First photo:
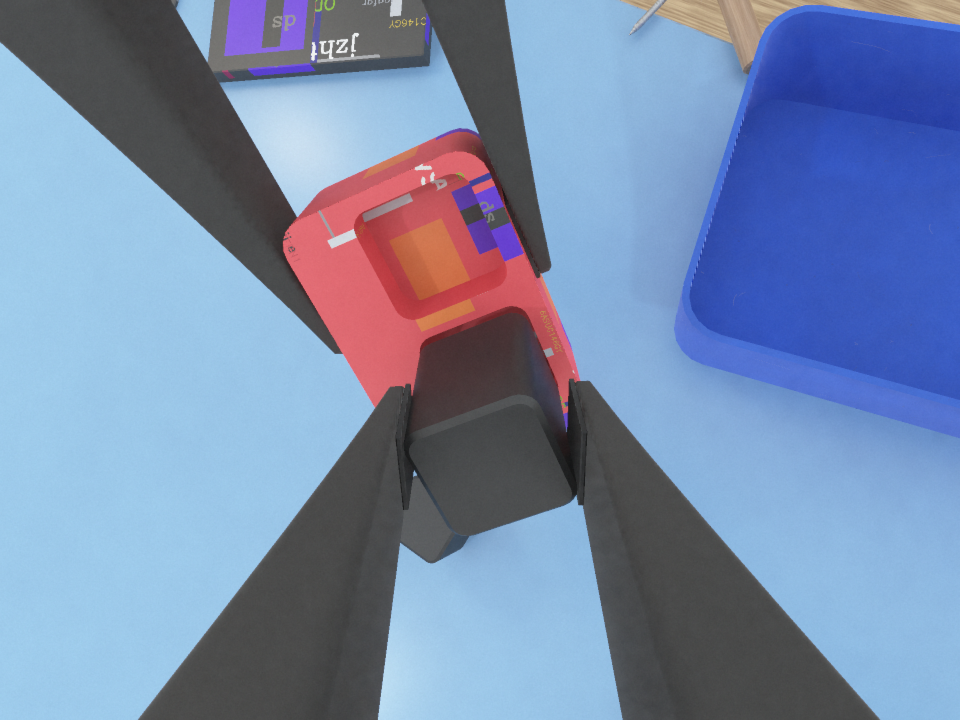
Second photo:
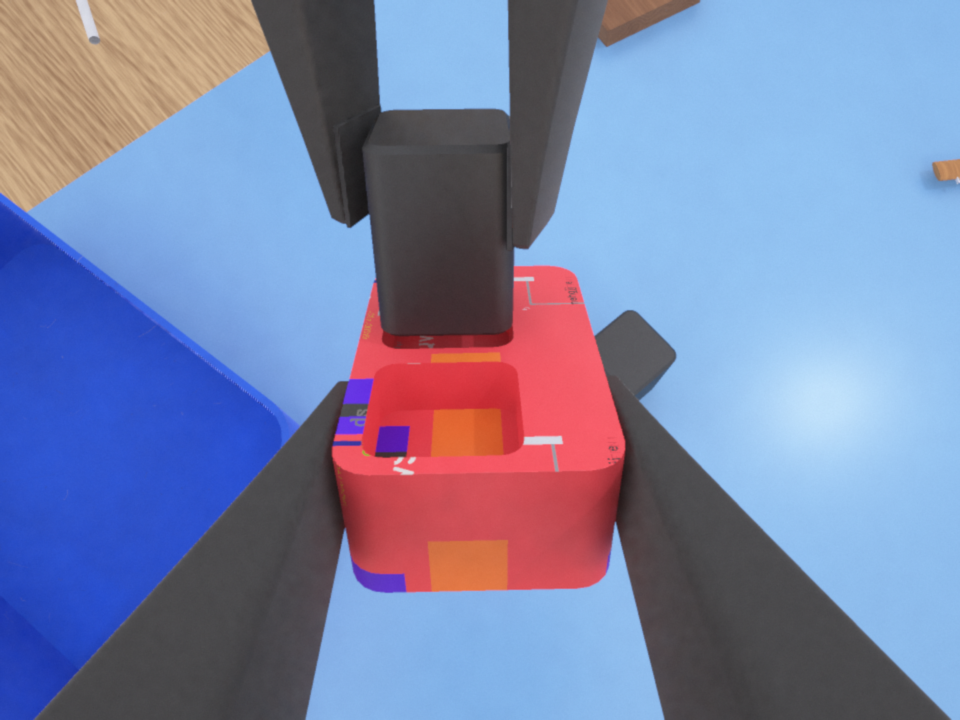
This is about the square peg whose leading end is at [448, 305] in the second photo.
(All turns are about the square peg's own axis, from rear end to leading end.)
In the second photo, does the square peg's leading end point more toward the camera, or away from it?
Away

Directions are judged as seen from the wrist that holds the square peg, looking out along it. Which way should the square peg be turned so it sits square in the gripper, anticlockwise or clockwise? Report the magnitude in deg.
22° clockwise

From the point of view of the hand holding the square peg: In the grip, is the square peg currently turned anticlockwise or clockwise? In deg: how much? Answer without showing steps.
22° anticlockwise

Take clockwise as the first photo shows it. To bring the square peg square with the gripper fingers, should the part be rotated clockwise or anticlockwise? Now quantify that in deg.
22° clockwise
